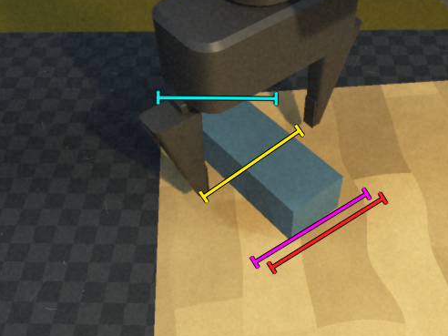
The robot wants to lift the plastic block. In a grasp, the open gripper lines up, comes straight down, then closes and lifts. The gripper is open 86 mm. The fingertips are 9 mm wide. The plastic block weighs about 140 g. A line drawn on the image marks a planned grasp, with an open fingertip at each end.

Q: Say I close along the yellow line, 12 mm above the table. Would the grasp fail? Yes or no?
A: No
